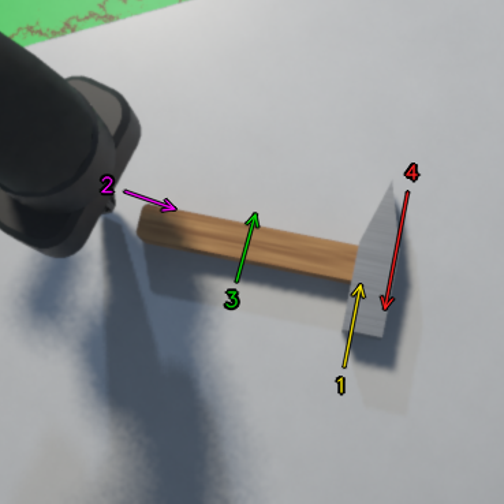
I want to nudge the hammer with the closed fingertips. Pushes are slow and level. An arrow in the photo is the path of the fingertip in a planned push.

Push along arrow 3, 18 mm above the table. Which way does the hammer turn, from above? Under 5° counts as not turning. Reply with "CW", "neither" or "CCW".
CW
